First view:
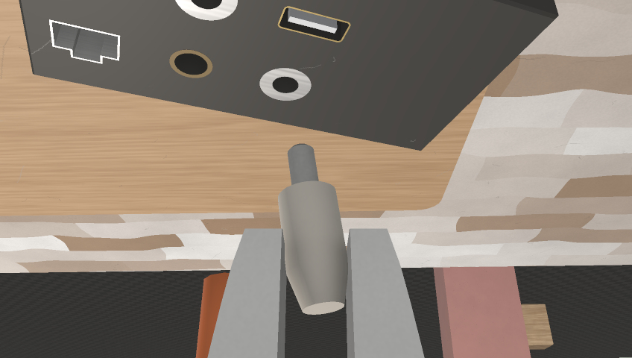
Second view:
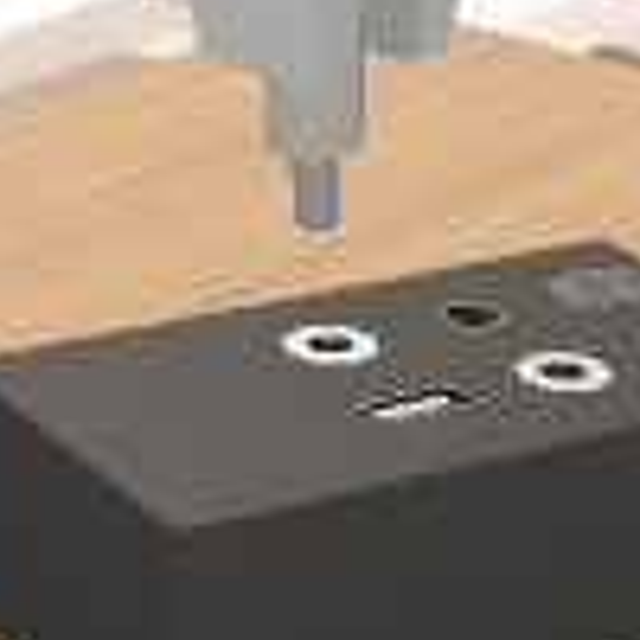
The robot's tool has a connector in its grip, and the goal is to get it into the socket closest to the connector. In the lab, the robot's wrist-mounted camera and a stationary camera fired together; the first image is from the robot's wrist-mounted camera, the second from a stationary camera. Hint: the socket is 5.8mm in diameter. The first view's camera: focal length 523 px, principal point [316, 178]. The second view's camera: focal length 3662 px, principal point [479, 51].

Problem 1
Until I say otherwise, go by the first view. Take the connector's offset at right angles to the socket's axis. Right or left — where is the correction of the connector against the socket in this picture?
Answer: Left

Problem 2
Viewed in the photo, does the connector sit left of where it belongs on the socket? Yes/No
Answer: No

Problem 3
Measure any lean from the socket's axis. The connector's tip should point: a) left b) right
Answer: b
